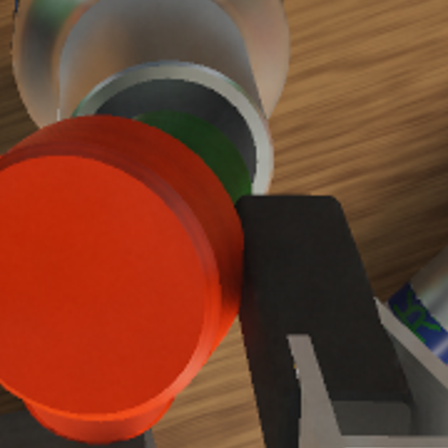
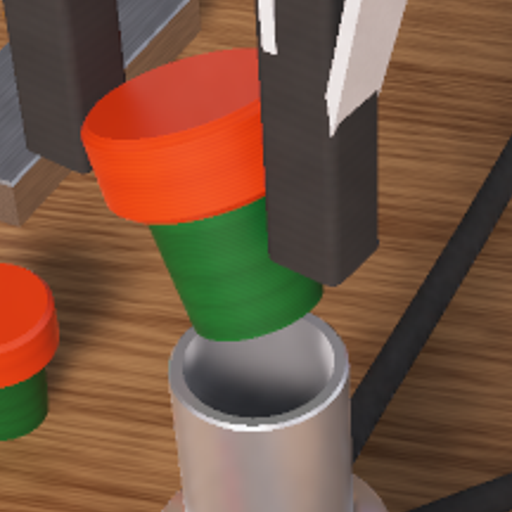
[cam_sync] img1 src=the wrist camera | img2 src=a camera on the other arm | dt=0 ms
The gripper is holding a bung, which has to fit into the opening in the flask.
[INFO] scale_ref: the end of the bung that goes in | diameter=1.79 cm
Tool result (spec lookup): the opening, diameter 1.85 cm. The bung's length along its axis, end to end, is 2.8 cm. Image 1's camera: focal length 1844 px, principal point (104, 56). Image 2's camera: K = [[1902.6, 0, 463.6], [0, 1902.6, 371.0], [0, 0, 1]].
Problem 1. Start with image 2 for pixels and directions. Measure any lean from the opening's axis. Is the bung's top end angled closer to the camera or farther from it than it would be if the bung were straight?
It's angled farther from the camera.

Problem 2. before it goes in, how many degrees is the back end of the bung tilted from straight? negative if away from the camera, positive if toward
-16.6°

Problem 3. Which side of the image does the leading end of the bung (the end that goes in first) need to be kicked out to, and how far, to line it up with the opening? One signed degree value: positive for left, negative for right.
13.0°

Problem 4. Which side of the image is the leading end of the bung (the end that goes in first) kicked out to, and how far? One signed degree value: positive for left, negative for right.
-13.0°

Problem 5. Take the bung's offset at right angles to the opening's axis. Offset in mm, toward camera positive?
-1 mm

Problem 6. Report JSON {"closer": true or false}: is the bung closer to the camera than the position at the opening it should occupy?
{"closer": false}

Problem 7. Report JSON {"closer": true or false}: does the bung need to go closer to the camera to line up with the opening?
{"closer": true}
